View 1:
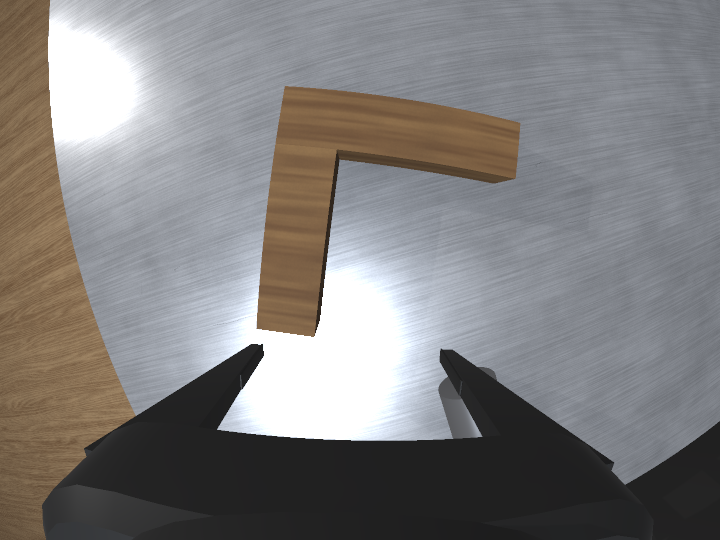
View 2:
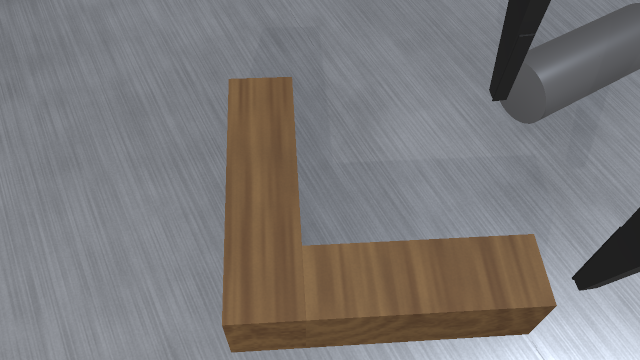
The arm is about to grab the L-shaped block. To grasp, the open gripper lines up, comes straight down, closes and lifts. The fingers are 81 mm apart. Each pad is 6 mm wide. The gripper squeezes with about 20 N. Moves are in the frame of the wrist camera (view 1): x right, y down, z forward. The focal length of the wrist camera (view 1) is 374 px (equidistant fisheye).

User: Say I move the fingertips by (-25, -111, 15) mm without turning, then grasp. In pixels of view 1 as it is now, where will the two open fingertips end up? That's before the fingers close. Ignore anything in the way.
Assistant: (229, 129) and (383, 129)

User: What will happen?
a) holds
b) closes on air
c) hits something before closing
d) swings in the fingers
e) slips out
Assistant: c

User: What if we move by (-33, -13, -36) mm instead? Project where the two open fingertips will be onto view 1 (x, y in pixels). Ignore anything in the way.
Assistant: (159, 330) and (370, 343)
